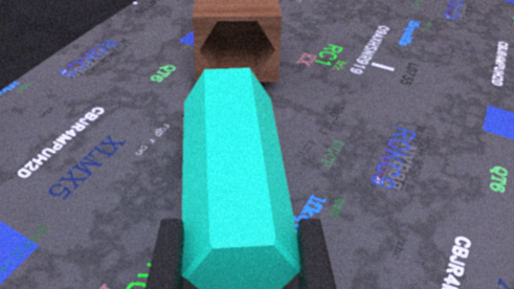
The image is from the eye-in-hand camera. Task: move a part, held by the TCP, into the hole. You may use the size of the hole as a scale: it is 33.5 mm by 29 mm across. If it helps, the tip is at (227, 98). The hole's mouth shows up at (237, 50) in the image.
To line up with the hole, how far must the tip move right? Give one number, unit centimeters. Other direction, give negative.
0.4

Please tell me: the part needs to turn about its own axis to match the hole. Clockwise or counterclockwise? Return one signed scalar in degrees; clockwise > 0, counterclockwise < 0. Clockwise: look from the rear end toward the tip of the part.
0

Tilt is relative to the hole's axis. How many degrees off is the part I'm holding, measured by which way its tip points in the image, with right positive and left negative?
-3°

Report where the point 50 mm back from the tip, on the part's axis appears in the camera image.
(235, 193)

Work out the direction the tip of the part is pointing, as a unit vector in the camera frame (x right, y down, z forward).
[-0.07, -0.59, 0.80]

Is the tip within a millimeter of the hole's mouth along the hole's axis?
no

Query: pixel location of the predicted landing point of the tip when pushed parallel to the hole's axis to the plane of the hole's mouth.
(227, 50)
